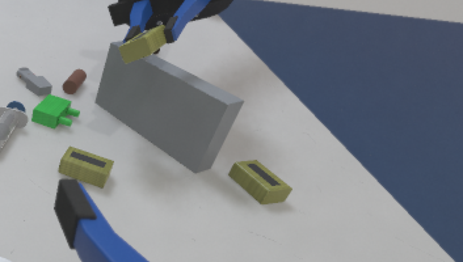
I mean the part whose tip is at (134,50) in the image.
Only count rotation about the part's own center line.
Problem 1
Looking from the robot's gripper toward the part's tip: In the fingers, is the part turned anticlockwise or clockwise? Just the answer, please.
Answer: clockwise
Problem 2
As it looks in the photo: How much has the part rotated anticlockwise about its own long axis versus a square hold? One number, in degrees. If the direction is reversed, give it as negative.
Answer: 9.9
